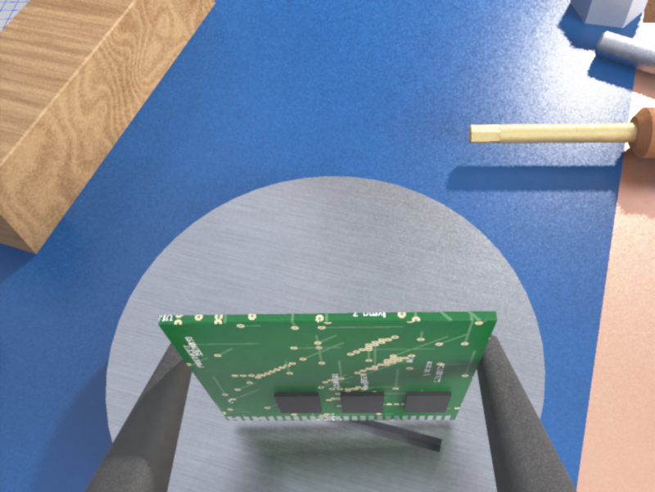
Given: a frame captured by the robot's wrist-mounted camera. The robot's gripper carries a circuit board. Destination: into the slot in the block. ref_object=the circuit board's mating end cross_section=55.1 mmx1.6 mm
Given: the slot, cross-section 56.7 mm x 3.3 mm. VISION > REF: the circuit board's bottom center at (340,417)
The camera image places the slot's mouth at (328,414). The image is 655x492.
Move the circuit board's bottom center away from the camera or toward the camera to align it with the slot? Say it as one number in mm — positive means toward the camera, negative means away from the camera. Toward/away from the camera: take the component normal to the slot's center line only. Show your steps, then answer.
Bottom at (340,417), slot at (328,414)
Gap along the axis ≈ 4.1 mm
Pushed straight in, it lands at (341,422)
Its miss has a component of 10.4 px toward the camera
Scale that way ≈ 3.96 px/mm
Offset = 10.4 / 3.96 = 2.6 mm
Answer: -2.6
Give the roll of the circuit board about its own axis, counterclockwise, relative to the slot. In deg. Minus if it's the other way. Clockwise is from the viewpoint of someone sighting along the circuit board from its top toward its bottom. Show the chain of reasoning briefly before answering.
Across its bottom, its midline runs from (231,417) to (451,416)
Matched to the slot, that would run from (238,388) to (449,448)
So it's rolled about 16° counterclockwise
Answer: 16
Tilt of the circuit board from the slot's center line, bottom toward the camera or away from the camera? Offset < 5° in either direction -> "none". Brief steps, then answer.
If it were straight, the circuit board would be seen about 18° from end-on
It's seen about 16° from end-on
Its top leans 18 - 16 = 2° toward the camera, so its bottom points away from the camera
Answer: none
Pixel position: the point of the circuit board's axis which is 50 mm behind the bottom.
(328,337)
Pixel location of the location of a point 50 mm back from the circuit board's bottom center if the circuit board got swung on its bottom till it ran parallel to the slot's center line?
(321,328)
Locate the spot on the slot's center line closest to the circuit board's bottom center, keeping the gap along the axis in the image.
(327,409)
